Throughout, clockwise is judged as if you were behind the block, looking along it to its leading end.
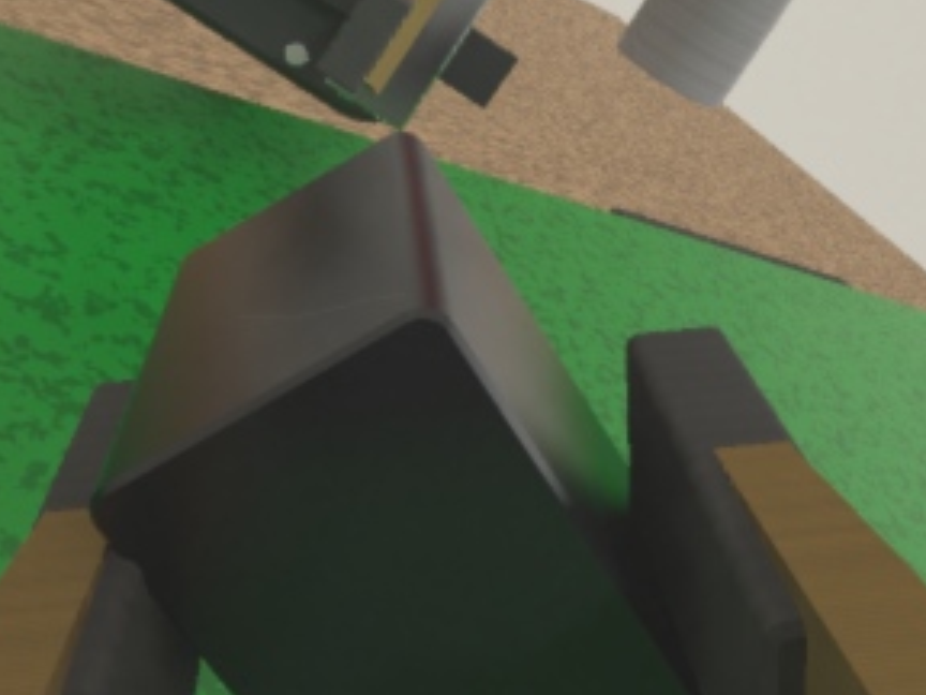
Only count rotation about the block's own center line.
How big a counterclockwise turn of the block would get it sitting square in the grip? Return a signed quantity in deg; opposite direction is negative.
-26.7
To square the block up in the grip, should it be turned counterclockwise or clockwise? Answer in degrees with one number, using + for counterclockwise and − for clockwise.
-26.7
